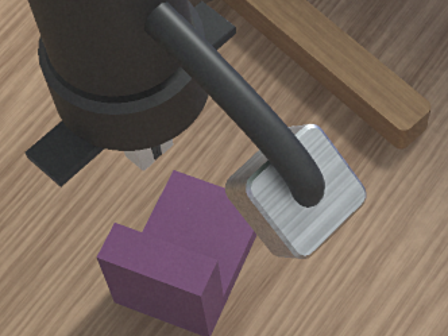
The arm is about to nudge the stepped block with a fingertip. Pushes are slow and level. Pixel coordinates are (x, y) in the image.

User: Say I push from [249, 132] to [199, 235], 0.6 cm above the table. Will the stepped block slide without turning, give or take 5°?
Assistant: Yes.
